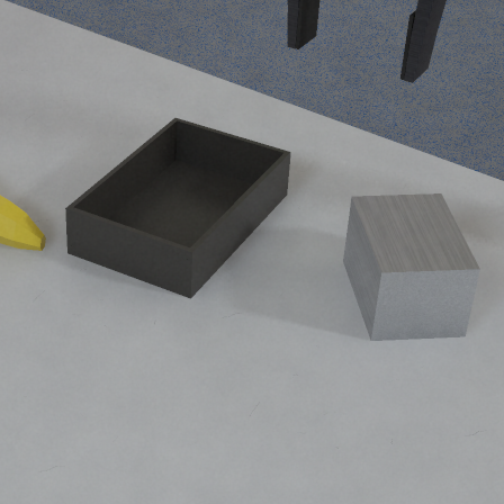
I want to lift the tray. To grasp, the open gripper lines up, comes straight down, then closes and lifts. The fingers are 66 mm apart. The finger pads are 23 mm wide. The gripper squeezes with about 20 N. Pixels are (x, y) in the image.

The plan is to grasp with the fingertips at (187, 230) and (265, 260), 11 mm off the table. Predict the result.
It's held firmly, and lifts cleanly.
